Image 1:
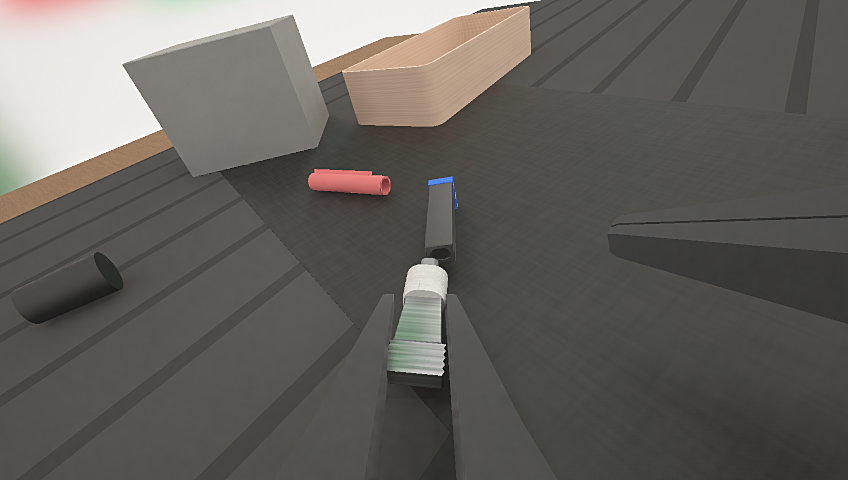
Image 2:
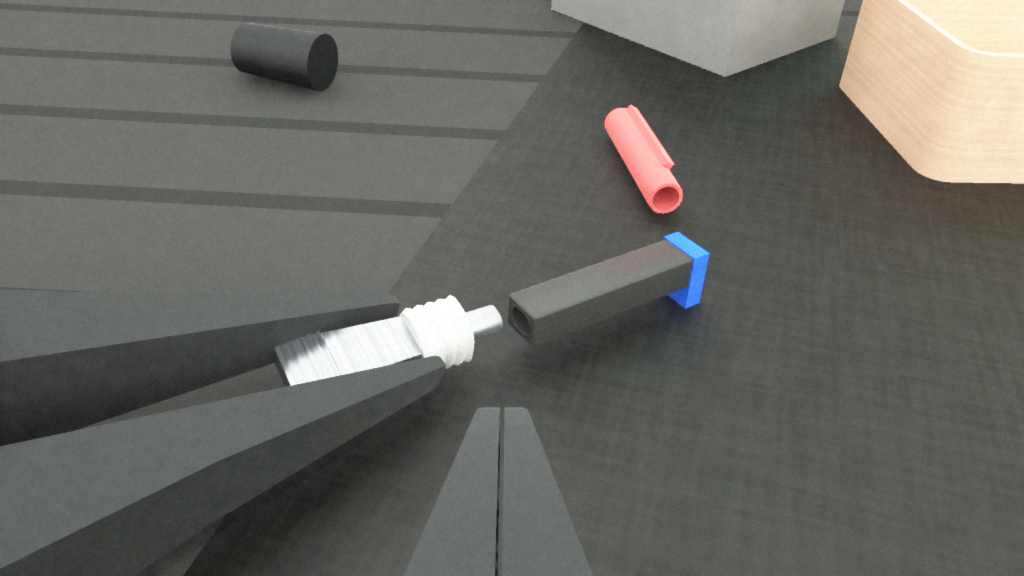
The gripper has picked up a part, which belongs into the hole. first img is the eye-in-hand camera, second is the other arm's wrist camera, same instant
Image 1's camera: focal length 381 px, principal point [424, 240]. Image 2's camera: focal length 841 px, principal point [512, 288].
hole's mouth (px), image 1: [440, 254]
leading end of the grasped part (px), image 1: [429, 262]
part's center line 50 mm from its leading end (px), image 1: [414, 372]
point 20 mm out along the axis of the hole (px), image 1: [439, 288]
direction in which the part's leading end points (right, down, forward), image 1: [0.10, -0.60, 0.79]
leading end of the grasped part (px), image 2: [496, 317]
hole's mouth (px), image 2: [520, 321]
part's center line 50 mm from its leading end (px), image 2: [296, 379]
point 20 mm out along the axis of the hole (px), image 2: [448, 347]
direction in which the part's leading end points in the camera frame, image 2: [0.87, -0.26, 0.42]
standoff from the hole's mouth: 4 mm
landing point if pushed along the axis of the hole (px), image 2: [511, 311]
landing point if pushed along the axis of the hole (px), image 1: [430, 255]
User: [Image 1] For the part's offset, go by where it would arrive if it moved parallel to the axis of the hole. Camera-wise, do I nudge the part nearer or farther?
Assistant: nearer
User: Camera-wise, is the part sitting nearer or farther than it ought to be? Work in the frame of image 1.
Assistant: farther
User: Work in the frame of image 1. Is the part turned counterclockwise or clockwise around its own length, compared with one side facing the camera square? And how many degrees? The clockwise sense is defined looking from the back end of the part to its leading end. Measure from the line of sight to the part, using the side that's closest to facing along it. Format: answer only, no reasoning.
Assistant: counterclockwise, 6°
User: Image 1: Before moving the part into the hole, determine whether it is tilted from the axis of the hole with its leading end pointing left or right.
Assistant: right
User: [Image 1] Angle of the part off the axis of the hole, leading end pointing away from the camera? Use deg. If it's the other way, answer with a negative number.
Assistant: 0
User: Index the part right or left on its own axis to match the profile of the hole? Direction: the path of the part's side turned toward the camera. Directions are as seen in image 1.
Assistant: left
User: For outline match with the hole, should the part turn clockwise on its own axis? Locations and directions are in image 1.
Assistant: no
